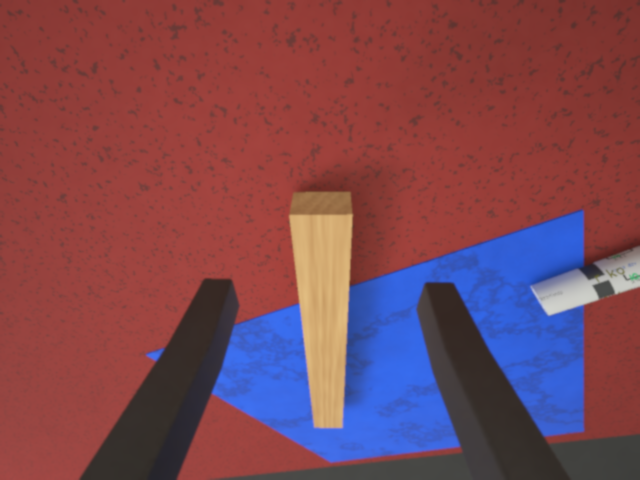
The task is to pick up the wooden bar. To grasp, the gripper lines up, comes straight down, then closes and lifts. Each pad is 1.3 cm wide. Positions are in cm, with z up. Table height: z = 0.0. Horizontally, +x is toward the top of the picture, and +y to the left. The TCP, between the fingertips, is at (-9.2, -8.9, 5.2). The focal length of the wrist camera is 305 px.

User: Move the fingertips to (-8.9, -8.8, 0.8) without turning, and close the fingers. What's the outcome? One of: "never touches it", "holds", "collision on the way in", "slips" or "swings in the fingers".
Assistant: holds
